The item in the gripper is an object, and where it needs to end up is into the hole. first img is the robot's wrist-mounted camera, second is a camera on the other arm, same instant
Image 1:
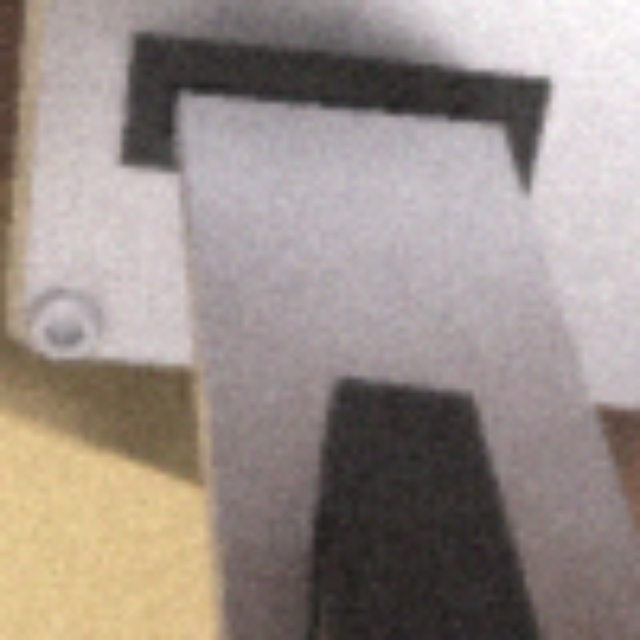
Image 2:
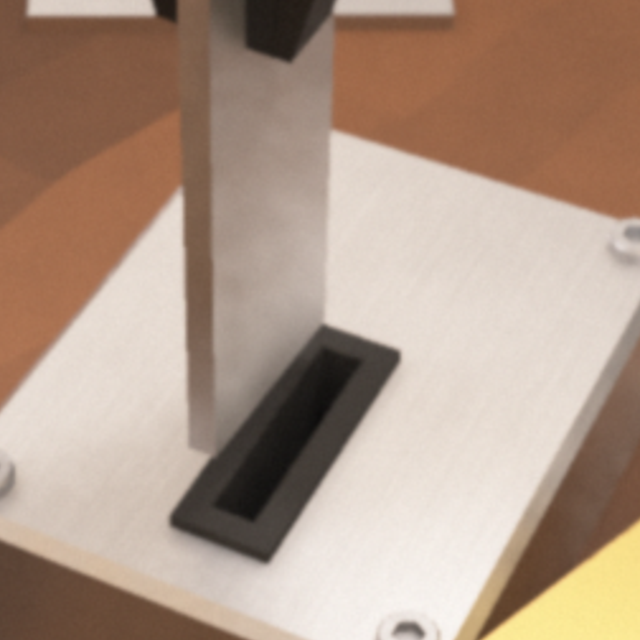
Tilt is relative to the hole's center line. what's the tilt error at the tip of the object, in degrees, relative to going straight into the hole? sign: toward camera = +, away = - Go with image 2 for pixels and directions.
+4°

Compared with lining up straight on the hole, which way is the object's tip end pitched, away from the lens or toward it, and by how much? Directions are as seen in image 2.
Toward the lens, 4°

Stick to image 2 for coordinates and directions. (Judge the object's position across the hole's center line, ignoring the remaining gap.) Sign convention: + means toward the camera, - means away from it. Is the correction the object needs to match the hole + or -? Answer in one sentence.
The correction is +.

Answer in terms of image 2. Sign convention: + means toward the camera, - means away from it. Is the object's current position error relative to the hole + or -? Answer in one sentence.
The error is -.

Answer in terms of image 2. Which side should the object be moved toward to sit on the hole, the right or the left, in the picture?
right

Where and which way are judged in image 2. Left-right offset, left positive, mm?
3.6 mm
